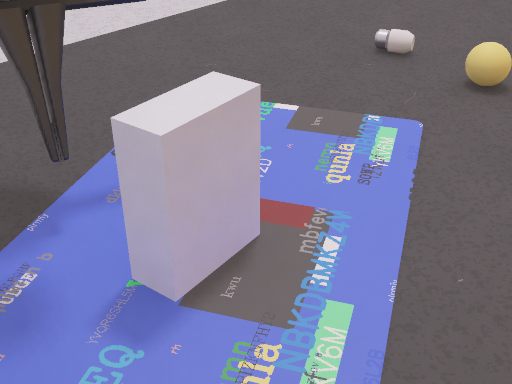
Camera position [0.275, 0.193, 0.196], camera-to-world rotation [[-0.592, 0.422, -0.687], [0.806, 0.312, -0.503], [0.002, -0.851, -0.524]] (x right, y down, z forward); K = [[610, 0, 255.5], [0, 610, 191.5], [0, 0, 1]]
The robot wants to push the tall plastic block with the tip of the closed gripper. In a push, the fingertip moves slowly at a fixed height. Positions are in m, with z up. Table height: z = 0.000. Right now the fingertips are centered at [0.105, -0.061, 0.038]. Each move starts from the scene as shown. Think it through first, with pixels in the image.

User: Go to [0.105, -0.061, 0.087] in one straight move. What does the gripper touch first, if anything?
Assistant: Path of the gripper's tip: [60, 160] to [44, 74]
Height above the table: 0.038 m to 0.087 m
Nothing is in the way.
Answer: Nothing

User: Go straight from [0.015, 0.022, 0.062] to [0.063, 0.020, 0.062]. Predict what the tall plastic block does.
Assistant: Center of mass: [194, 183]
Path: [284, 103] to [227, 133]
The line of the push goes through the center of mass.
That leaves almost no lever to turn it.
Answer: It slides along with almost no turn.

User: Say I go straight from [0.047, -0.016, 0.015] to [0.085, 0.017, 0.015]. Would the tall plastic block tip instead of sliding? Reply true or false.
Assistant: Center of mass: [194, 183]
Path: [197, 180] to [198, 229]
The push is 0.015 m up, and the edge of the base is 0.017 m past the center of mass.
Tipping takes table friction over about 1.1, and most tables have less.
Answer: false
